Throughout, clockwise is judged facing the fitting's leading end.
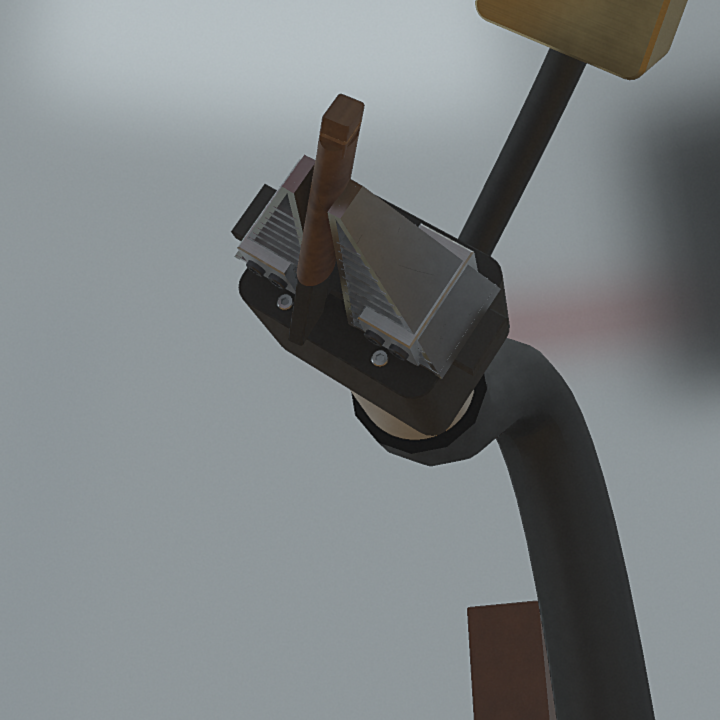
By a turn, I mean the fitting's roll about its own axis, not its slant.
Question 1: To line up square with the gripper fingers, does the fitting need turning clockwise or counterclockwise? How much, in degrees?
Clockwise, 12°
